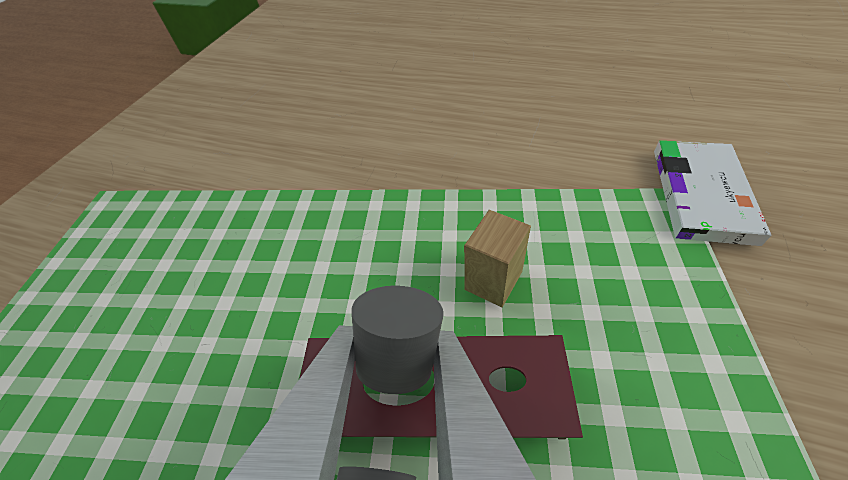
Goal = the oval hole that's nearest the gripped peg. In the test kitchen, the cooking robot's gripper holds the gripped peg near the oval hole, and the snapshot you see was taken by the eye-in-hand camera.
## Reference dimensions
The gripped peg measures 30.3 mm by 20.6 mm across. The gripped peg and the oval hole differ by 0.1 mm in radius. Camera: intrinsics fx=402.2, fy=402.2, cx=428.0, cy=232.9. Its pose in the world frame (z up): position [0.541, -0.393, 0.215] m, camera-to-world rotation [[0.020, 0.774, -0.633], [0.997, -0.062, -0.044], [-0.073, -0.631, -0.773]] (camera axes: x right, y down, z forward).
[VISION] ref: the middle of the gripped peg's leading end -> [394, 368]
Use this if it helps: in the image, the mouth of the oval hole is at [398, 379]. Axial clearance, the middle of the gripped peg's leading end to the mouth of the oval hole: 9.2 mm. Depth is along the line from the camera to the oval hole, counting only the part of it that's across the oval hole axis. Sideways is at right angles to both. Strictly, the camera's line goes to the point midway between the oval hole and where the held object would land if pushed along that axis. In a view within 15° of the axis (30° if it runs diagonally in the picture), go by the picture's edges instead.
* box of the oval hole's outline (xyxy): [362, 355, 434, 405]
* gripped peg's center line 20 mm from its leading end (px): [395, 343]
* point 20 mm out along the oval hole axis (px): [391, 360]
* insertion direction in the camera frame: [0.07, 0.63, 0.77]
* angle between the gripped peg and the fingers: 69°
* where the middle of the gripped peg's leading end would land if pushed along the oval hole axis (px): [397, 376]
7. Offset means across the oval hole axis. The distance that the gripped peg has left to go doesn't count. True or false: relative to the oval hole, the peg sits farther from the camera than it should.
True
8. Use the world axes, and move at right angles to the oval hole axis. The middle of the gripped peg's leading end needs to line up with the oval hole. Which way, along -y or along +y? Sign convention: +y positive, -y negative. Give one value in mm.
0.6
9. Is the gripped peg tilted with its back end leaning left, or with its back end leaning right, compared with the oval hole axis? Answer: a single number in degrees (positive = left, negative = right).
-11
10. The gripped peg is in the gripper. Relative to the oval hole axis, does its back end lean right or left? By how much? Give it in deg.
11° right
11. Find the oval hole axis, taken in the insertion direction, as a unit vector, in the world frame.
[0.00, 0.00, -1.00]
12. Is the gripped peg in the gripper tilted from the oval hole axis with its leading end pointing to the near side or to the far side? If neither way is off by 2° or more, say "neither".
neither
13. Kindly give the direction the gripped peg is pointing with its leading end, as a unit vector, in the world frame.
[0.09, -0.17, -0.98]
